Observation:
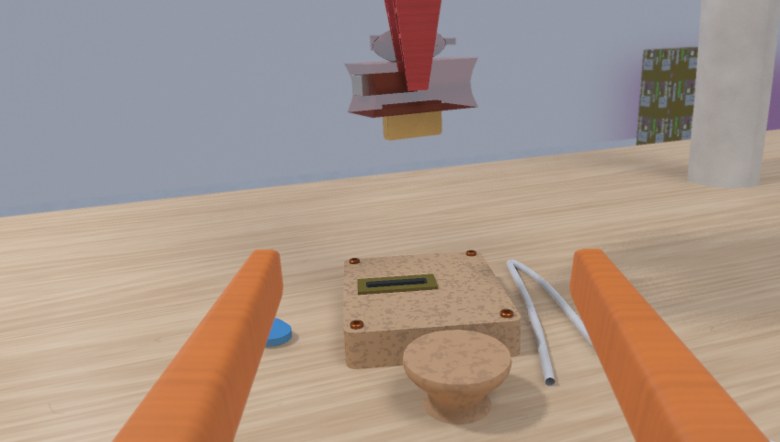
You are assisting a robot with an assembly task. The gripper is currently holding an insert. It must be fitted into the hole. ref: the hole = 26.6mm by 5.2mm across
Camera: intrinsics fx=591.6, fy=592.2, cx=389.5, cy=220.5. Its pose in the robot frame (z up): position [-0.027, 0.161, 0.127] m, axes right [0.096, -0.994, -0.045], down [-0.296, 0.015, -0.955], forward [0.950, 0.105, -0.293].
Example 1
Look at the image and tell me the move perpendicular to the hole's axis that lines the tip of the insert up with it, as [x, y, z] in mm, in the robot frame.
[-2.1, 9.9, 0.0]
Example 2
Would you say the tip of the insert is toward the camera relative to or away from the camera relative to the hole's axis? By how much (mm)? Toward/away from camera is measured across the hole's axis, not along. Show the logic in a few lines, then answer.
Tip at (413, 136), hole at (396, 282)
Gap along the axis ≈ 67.9 mm
Pushed straight in, it lands at (418, 280)
Its miss has a component of 1.0 px away from the camera
Scale that way ≈ 0.84 px/mm
Offset = 1.0 / 0.84 = 1.2 mm
=> Away, 1.2 mm
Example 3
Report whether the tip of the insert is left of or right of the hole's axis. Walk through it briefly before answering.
Tip at (413, 136), hole at (396, 282)
Gap along the axis ≈ 67.9 mm
Pushed straight in, it lands at (418, 280)
Its miss has a component of 21.5 px right
Scale that way ≈ 2.13 px/mm
Offset = 21.5 / 2.13 = 10.1 mm
=> Right
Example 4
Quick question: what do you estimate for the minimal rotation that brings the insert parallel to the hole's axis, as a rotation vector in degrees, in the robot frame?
[0, 0, 0]
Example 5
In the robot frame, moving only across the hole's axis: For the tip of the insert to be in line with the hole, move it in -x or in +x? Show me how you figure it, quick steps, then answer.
Move right ≈ -10.1 mm, along [0.08, -1.00, 0.00]
Move away from the camera ≈ -1.2 mm, along [1.00, 0.08, 0.00]
x: -10.1 × 0.08 + -1.2 × 1.0 = -2.0 mm
=> -x
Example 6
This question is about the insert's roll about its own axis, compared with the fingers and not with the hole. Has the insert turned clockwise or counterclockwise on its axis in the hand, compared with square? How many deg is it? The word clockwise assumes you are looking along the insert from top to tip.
Counterclockwise, 21°
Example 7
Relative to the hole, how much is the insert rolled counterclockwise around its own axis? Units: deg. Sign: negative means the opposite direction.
21
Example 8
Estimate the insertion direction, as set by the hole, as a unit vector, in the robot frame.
[0.00, 0.00, -1.00]
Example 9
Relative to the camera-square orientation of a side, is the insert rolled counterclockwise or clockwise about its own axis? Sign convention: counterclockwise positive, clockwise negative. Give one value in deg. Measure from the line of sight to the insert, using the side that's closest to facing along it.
27
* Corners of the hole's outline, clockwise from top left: (368, 282), (424, 278), (425, 282), (368, 286)
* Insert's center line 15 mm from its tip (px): (411, 101)
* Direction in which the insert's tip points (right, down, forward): [0.05, 0.96, 0.29]
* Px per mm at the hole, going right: 2.1
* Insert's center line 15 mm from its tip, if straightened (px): (411, 101)
